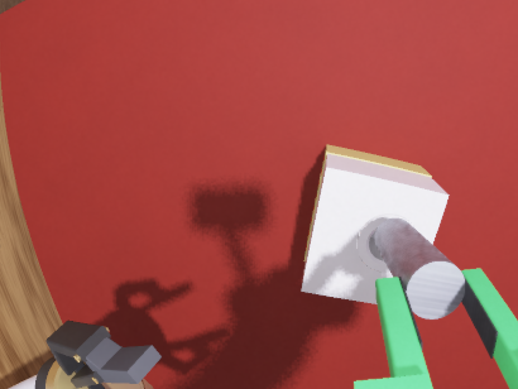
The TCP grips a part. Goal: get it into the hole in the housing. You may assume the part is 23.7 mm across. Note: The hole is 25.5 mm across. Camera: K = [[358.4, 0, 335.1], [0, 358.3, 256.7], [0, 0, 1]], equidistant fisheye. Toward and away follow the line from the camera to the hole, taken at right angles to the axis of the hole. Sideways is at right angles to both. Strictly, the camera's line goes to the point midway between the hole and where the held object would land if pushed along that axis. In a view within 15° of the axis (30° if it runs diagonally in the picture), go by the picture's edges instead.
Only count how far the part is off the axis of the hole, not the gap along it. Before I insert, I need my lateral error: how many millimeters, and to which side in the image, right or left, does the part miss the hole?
5 mm, right
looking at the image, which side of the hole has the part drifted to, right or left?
right
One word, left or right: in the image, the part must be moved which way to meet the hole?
left
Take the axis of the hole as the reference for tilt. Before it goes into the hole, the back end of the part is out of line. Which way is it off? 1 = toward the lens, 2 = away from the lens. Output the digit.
1
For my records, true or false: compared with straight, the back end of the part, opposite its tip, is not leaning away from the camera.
True
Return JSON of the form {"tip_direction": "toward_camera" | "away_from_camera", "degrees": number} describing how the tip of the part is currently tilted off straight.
{"tip_direction": "away_from_camera", "degrees": 7.6}
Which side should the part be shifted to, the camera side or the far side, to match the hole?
The far side, 14 mm.
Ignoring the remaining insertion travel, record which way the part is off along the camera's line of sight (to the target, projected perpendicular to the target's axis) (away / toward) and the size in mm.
Toward, 14 mm
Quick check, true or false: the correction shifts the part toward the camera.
False
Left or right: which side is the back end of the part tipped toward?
Right
